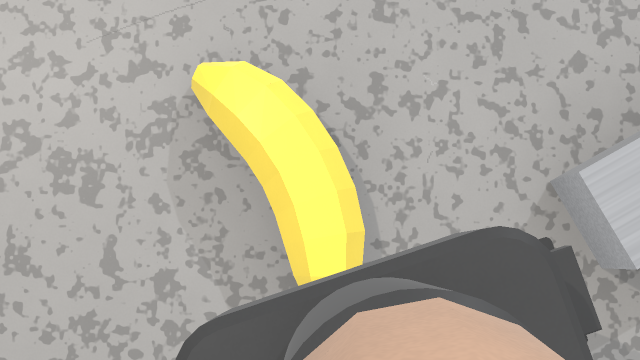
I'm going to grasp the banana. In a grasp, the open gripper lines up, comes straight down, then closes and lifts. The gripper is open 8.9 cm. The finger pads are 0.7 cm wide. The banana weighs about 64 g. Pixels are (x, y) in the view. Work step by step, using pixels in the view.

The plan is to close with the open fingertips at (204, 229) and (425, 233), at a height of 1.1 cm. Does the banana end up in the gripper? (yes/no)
Way in: clear.
The fingers overlap it by 1.8 cm from their tips.
Width at the pads: 3.4 cm
Once gripped, the pads press on it about 10° from head-on.
Weight: about 64 g
Center of mass: (290, 171), 3.0 cm horizontally from the middle of where it's gripped
The pads can hold that.
Answer: yes
